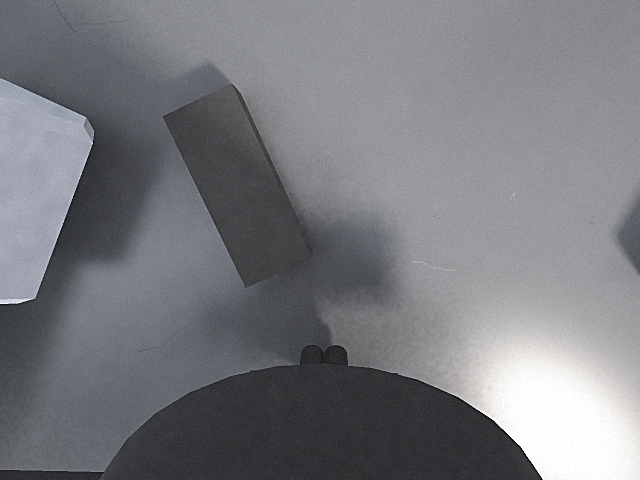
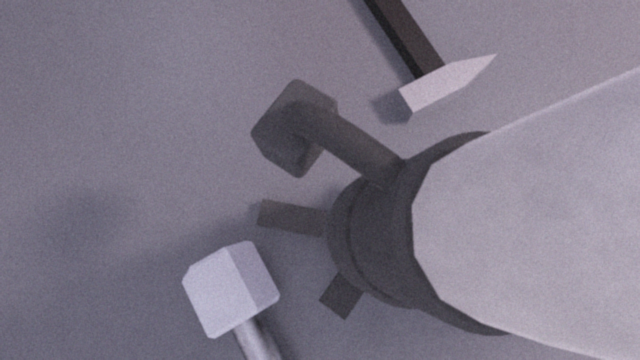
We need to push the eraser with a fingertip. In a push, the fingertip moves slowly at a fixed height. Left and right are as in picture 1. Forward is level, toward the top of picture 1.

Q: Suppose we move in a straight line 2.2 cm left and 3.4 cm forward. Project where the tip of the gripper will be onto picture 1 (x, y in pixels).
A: [246, 249]

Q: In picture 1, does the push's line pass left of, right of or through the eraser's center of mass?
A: Left of it

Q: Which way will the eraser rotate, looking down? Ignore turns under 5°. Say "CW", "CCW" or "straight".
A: CW
